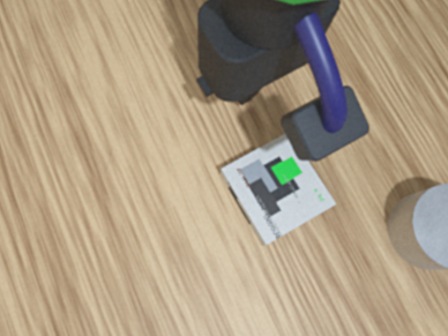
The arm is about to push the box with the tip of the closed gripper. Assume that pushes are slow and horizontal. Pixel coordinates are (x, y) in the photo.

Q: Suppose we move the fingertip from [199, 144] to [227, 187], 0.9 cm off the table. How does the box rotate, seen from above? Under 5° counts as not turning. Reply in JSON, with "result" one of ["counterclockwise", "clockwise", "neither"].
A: {"result": "counterclockwise"}
